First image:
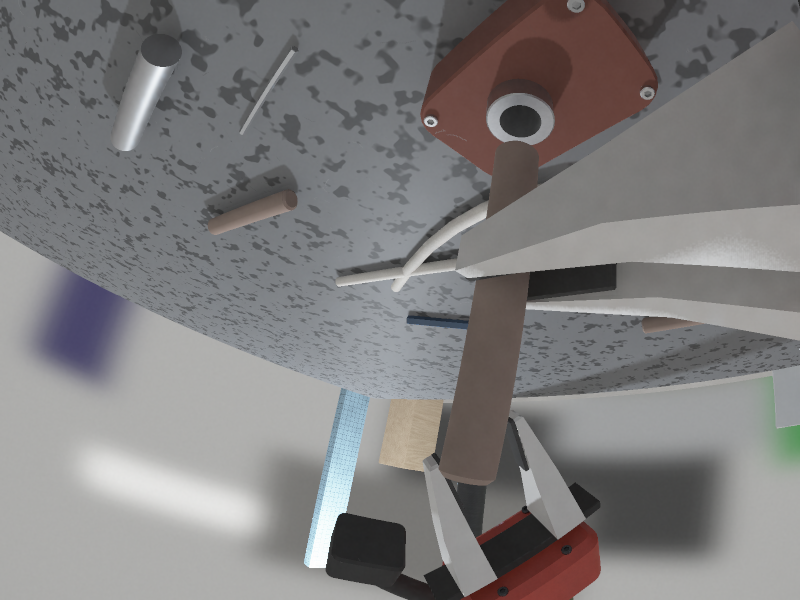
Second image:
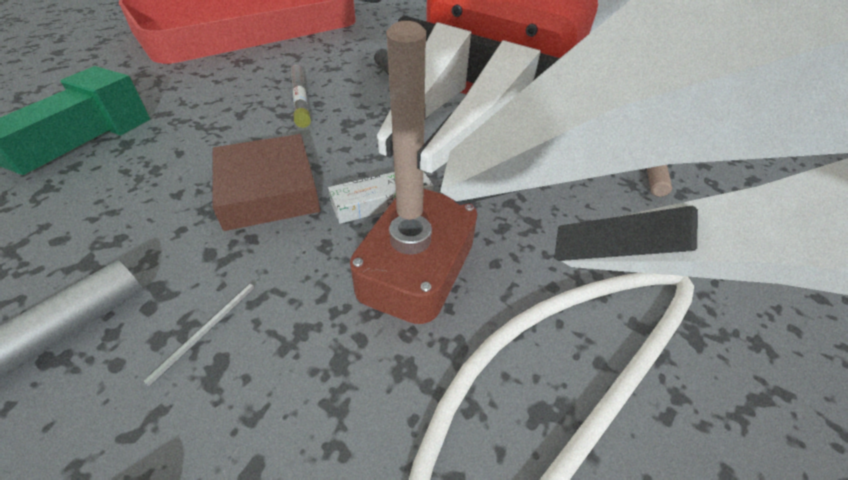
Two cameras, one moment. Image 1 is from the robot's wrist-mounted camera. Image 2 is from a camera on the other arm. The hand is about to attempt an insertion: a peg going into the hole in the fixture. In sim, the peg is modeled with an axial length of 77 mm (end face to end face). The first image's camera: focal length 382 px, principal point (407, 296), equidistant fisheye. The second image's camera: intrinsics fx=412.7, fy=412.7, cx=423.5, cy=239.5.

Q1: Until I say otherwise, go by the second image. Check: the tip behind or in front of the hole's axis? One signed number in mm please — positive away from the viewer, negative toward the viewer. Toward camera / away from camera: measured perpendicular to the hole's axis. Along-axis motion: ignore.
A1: -2

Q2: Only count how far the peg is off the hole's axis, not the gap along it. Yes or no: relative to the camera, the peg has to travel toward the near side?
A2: No

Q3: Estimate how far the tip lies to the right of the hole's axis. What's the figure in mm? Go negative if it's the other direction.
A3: 0

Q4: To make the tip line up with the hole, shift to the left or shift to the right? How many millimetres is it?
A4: 0 mm

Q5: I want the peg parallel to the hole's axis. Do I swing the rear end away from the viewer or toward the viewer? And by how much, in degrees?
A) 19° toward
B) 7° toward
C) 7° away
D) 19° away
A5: C

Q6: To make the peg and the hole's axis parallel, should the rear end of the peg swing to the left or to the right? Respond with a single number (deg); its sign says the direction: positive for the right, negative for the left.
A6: 1

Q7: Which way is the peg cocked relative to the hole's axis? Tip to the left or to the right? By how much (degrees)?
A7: 1° right
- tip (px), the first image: (517, 152)
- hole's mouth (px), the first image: (520, 121)
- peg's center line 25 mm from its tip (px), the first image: (508, 236)
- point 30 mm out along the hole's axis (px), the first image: (520, 205)
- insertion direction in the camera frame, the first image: [0.18, -0.89, 0.41]
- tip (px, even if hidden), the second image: (409, 211)
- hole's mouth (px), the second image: (410, 227)
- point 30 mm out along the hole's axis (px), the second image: (411, 173)
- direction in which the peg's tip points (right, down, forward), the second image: [-0.01, 0.61, 0.79]
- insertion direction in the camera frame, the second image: [-0.03, 0.70, 0.71]
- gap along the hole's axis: 11 mm
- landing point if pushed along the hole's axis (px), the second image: (409, 229)
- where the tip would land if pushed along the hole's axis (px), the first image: (517, 125)

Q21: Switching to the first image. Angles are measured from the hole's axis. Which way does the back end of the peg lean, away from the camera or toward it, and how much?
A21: Away from the camera, 6 degrees.

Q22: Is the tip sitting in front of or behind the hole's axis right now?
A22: behind

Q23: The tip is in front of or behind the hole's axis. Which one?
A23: behind
